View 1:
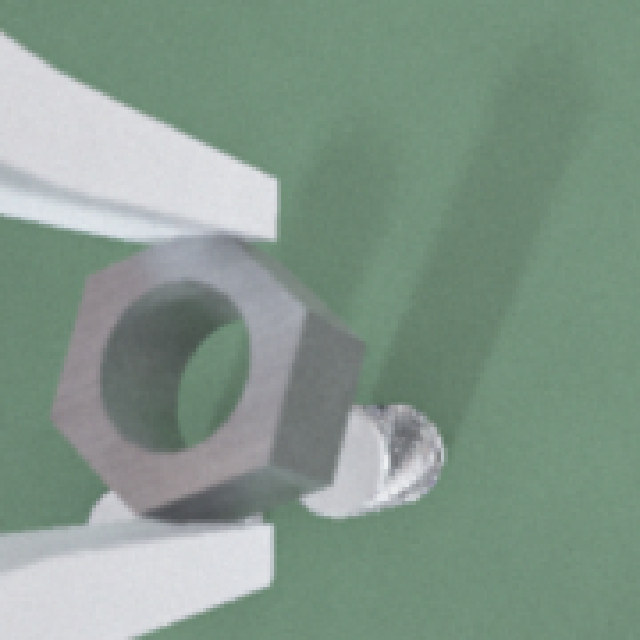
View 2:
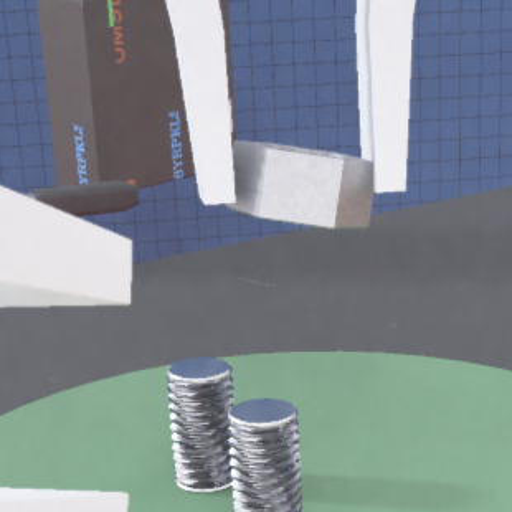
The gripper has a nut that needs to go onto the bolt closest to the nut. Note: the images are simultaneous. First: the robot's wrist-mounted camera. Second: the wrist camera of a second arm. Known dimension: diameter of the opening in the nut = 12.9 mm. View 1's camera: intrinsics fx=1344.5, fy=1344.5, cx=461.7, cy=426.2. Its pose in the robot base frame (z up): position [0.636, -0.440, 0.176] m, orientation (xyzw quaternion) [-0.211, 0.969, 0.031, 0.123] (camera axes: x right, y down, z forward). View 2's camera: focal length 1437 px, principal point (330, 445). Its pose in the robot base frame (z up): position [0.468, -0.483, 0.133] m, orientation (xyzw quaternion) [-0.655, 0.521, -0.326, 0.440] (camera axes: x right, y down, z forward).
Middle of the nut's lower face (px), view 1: (246, 396)
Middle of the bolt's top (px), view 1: (333, 461)
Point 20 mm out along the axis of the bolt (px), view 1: (256, 468)
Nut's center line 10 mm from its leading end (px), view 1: (175, 366)
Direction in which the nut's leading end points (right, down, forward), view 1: [0.37, 0.19, 0.91]
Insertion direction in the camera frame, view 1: [0.25, -0.01, 0.97]
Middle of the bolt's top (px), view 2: (262, 410)
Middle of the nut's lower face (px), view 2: (296, 218)
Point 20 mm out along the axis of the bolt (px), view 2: (256, 294)
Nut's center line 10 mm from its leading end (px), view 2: (306, 152)
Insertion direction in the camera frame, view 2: [0.03, 0.92, 0.40]
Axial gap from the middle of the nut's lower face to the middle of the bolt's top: 3.32 cm
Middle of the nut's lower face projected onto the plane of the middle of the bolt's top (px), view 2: (305, 417)
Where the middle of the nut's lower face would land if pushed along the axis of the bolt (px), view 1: (377, 400)

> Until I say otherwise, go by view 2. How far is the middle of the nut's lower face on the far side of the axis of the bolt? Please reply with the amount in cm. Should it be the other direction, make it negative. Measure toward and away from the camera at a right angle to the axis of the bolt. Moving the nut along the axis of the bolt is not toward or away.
-0.39

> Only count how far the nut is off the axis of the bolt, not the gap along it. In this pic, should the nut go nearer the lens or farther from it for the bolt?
Farther

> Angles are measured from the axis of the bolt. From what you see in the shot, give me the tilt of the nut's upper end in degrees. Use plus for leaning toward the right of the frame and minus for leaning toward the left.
10.5°

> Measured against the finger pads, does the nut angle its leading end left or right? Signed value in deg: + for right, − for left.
-11.5

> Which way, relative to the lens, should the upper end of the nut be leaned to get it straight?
Toward the lens

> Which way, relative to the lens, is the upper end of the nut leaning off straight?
Away from the lens

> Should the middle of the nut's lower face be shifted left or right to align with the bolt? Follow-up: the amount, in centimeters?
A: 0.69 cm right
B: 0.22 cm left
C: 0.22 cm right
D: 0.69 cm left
D

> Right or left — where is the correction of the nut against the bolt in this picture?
Left
